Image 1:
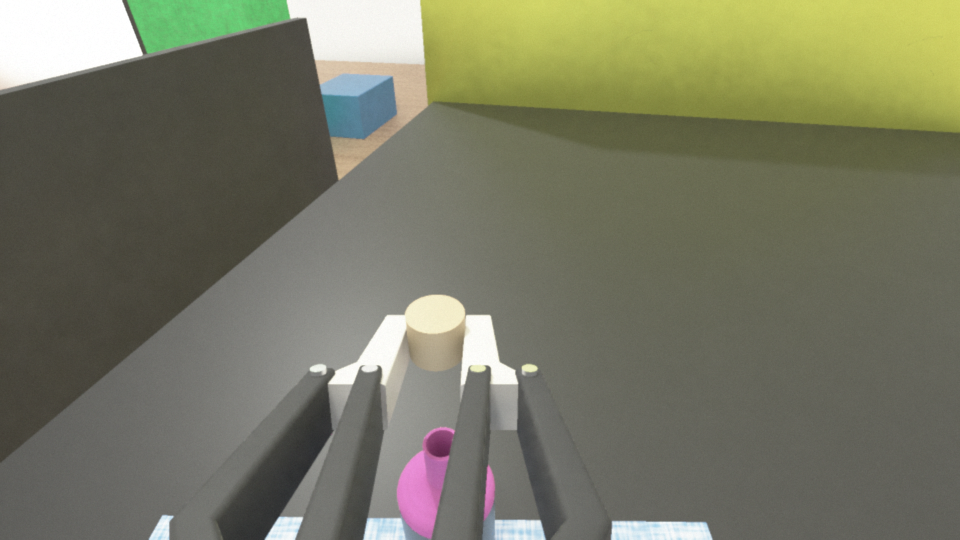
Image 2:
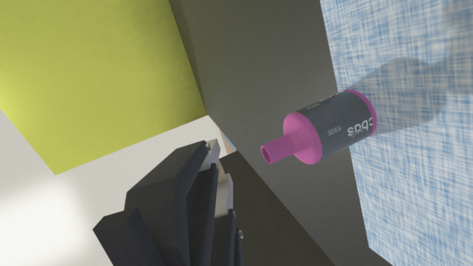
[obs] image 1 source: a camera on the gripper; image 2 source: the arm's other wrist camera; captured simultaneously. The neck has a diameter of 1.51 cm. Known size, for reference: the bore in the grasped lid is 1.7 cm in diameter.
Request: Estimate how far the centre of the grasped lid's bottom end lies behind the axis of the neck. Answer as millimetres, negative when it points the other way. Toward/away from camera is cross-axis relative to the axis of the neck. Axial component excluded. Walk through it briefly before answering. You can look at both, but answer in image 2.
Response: Image 2: leading end at (220, 166), neck at (265, 155)
Image 1: leading end at (437, 350), neck at (441, 443)
Let g be the gap along the axis, d the offset away from image 2's camera, and s the offset downward in image 2
s ≈ -6.4 mm
In image 2 it looks 35.5 mm out along the axis: 0.95 g + 0.3 d + 0.01 s = 35.5
In image 1 it looks 33.5 mm out along the axis: 0.58 g + 0.79 d - 0.2 s = 33.5
Solving: g = 32.0 mm, d = 17.3 mm
Final answer: 17.3
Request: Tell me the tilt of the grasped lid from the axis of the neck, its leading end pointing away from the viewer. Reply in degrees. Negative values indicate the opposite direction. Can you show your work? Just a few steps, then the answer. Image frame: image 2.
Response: If it were straight, the grasped lid would be seen about 84° from end-on
It's seen about 83° from end-on
Its back end leans 84 - 83 = 1° toward the viewer, so its leading end points away from the viewer
Final answer: 1
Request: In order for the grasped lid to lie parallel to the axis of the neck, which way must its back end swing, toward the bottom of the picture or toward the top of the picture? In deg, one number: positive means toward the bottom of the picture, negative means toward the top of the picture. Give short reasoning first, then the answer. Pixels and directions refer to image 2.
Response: Leading end at (220, 166)
10 mm back along its center line: (208, 171)
If it were straight, that would be at (208, 172)
The difference has a component of 0.2 px toward the top of the picture
At about 1.31 px/mm, that's 0.2 / 1.31 = 0.2 mm
Its back end leans asin(0.2 / 10) = 1° that way, so its leading end points toward the bottom of the picture
Final answer: 1
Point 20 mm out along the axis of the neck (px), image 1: (438, 409)
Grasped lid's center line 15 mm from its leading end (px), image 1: (435, 321)
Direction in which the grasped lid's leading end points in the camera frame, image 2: [0.90, -0.37, 0.23]
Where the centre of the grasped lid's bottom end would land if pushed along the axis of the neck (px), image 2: (256, 150)
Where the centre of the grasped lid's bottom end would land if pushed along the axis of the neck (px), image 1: (442, 405)
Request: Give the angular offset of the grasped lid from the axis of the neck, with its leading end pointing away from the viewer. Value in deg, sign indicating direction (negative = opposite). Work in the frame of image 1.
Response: 0
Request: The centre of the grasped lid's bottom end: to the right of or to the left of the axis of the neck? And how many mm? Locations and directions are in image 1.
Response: Right, 1.8 mm
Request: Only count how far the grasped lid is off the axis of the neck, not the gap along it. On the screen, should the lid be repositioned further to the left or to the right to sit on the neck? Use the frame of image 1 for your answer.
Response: It should be repositioned further to the left.
